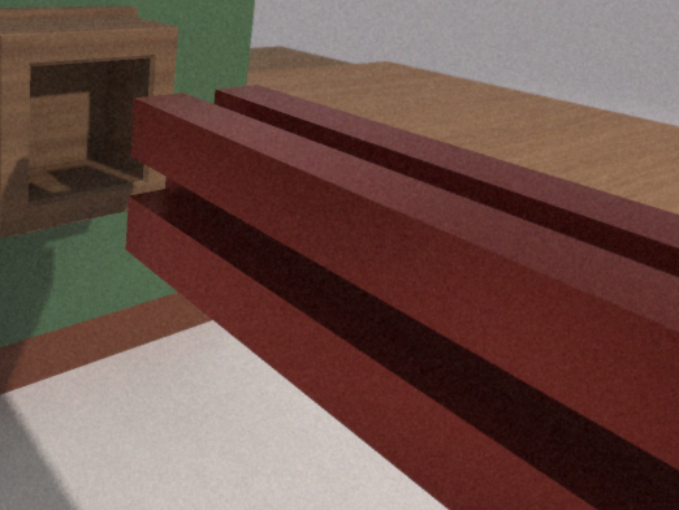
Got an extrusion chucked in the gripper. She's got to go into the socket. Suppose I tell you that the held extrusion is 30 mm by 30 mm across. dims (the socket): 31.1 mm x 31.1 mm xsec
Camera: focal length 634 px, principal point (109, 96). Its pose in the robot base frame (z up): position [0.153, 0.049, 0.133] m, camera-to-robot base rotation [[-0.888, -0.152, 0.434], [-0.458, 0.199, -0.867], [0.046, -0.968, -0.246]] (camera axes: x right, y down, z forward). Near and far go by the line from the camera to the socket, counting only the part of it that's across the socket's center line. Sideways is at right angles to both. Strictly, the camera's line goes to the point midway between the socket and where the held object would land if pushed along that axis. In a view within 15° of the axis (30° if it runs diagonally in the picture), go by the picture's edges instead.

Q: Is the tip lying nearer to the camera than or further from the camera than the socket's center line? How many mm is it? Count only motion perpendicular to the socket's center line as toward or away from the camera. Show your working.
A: Tip at (193, 164), socket at (93, 129)
Gap along the axis ≈ 29.1 mm
Pushed straight in, it lands at (115, 124)
Its miss has a component of 18.1 px further from the camera
Scale that way ≈ 3.5 px/mm
Offset = 18.1 / 3.5 = 5.2 mm
=> 5.2 mm further
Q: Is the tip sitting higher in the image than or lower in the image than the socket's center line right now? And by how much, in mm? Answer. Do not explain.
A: 3.4 mm higher
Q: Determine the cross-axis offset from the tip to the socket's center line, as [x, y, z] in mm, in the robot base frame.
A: [3.2, 5.2, -0.3]
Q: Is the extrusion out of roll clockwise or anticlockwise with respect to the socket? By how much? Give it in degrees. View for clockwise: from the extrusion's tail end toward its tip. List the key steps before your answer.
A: Across its tip, its midline runs from (187, 234) to (199, 90)
Matched to the socket, that would run from (187, 234) to (199, 90)
So it's rolled about 0°
=> 0°
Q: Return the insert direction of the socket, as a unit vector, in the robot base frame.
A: [0.85, -0.52, 0.00]
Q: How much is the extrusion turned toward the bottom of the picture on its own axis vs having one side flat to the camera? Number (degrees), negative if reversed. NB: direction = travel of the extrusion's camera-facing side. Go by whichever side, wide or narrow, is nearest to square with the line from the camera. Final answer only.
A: 29
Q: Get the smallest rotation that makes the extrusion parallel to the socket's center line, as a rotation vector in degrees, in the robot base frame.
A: [0, 0, 0]
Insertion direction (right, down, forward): [-0.52, -0.23, 0.82]
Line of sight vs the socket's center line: 35°
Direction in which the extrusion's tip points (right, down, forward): [-0.52, -0.23, 0.82]
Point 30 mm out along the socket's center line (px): (170, 172)
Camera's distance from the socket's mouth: 14.6 cm
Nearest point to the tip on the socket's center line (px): (168, 170)
